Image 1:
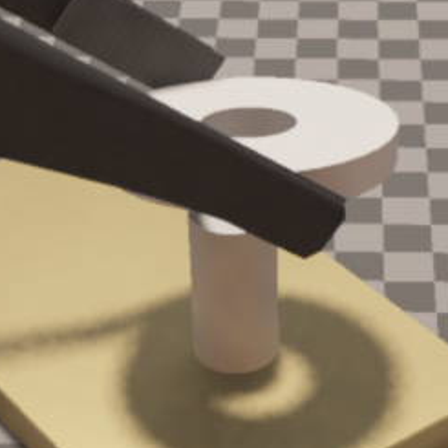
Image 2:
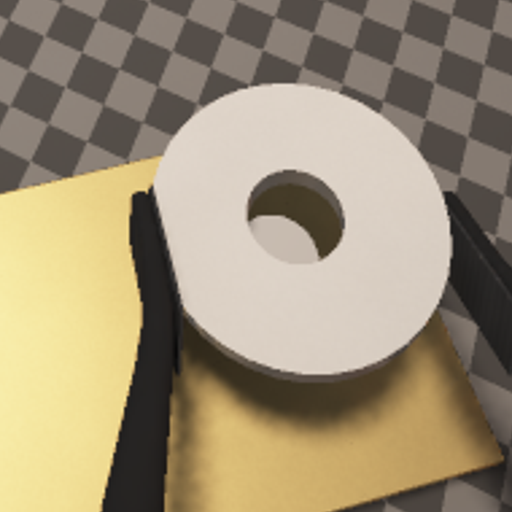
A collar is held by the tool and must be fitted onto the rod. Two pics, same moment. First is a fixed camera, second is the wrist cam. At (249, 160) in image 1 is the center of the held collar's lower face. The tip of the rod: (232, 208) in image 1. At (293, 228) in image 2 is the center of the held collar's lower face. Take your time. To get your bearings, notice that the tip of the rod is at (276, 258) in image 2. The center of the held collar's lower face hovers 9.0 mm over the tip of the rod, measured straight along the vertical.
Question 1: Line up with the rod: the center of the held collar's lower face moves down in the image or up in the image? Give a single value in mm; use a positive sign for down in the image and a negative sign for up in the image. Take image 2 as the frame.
2.7
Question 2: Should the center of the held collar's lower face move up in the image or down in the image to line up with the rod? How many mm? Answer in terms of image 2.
down, 2.7 mm
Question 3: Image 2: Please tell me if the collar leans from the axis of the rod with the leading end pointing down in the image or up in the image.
down
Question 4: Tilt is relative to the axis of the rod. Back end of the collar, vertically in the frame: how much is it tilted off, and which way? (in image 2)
5°, up
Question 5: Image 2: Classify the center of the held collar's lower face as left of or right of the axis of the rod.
right
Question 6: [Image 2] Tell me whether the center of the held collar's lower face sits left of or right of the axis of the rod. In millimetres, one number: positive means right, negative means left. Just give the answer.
1.1
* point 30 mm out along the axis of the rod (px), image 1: (227, 40)
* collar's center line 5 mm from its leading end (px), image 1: (248, 129)
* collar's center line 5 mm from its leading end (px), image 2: (294, 218)
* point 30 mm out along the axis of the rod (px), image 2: (324, 212)
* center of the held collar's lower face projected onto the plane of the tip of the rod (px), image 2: (280, 241)
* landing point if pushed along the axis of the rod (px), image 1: (250, 207)
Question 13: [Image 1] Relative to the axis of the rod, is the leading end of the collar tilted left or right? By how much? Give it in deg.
0°
